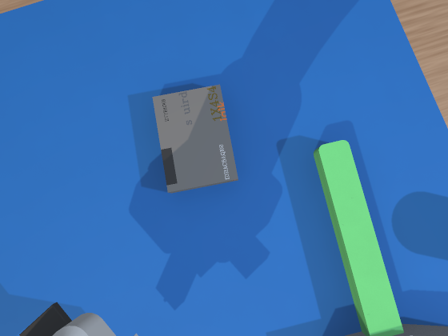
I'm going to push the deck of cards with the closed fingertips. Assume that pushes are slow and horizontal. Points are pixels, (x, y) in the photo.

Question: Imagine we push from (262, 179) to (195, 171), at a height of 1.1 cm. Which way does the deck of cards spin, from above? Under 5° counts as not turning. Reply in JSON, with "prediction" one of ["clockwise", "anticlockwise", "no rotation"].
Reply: {"prediction": "clockwise"}
